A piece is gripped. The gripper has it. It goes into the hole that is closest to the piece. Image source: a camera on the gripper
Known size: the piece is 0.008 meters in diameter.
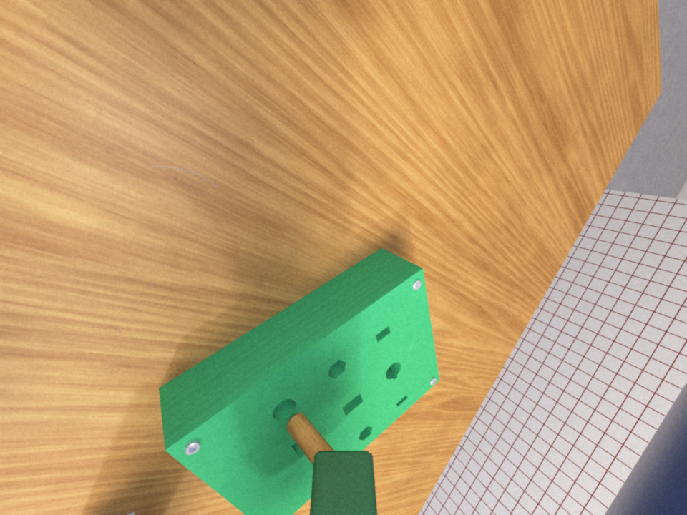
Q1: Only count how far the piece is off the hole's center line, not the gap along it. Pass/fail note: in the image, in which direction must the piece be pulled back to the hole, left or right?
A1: Left
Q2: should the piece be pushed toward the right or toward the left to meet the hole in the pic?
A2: toward the left
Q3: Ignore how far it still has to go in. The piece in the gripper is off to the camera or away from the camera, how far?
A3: Away from the camera, 5.7 mm.
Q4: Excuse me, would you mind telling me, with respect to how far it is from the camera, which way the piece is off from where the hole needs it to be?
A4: Too far from the camera
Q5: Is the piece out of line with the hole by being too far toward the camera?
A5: No
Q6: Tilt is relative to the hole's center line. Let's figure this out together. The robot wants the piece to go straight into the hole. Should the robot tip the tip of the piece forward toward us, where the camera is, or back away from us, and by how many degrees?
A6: Back away from us, 7.1 degrees.
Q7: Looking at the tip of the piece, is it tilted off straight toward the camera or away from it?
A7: Toward
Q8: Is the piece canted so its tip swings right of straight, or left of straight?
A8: Left
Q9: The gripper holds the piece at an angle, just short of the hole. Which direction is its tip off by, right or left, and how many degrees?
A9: Left, 8.3 degrees
